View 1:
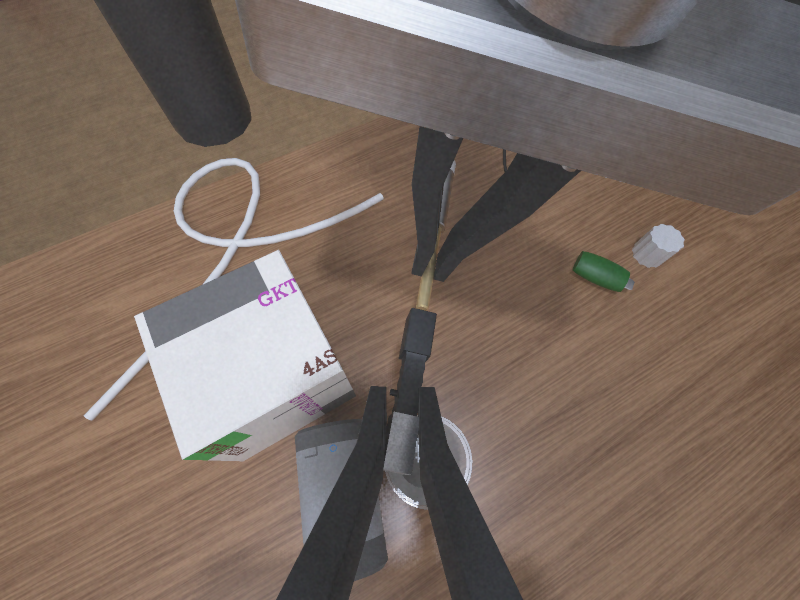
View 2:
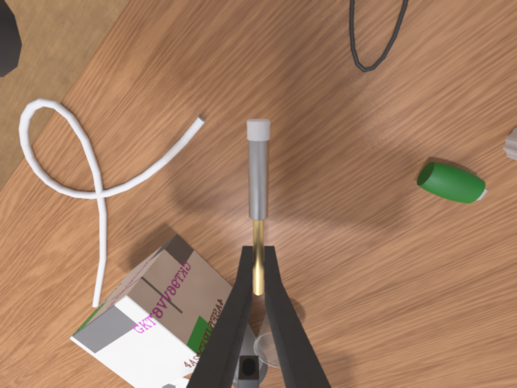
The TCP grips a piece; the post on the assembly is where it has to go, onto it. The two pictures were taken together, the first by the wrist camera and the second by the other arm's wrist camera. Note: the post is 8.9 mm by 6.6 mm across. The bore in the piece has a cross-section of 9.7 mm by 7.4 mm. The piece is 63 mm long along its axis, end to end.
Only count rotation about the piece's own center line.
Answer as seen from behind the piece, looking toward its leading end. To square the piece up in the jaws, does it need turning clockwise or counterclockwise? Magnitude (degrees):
Counterclockwise, 10°
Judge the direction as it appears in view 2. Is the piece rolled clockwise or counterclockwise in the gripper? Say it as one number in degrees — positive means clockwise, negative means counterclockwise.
-10
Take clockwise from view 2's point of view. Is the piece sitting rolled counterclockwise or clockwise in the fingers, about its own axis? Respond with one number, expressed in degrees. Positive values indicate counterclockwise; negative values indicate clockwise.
10
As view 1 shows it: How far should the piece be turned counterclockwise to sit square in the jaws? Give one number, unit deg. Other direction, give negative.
10
